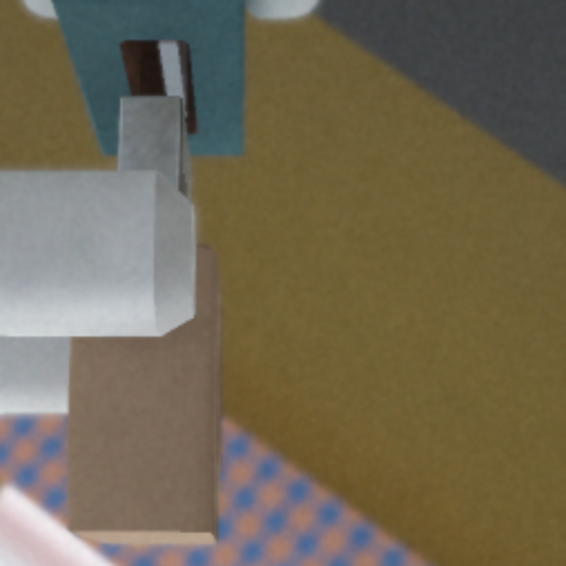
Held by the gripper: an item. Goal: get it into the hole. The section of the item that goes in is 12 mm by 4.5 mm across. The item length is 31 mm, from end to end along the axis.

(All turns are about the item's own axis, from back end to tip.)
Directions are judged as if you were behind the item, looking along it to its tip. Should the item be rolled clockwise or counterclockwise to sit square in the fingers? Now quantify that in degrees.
0 degrees
